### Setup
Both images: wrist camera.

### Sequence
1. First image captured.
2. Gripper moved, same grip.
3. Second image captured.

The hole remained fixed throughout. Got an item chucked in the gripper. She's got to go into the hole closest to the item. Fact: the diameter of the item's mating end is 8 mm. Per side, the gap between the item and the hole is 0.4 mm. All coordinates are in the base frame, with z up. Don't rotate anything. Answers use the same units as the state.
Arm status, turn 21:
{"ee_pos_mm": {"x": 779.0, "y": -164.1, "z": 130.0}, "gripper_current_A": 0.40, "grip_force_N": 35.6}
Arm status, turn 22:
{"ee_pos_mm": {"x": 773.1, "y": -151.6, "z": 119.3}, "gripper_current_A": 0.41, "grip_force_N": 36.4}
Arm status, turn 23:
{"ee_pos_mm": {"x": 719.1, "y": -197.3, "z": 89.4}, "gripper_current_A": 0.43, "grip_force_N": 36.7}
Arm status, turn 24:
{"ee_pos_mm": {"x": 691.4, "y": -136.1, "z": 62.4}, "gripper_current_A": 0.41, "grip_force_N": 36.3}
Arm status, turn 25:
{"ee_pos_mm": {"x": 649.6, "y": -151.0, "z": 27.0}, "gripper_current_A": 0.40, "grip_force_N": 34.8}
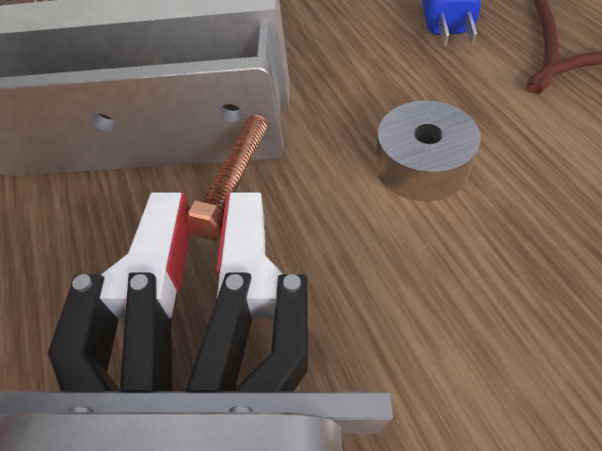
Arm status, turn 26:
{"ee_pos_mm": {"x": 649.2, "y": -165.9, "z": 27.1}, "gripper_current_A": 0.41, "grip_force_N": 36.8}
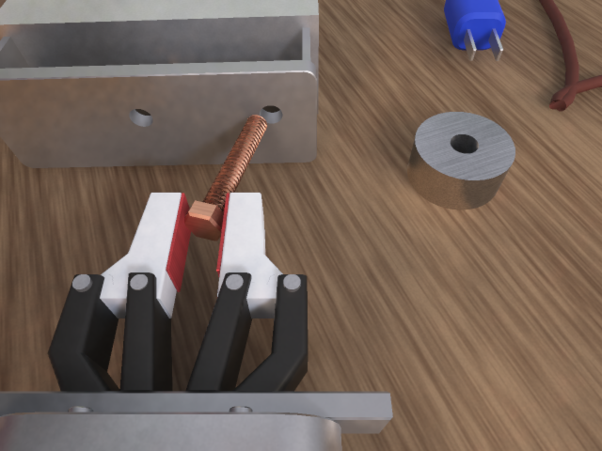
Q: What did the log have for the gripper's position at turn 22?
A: {"x": 773.1, "y": -151.6, "z": 119.3}
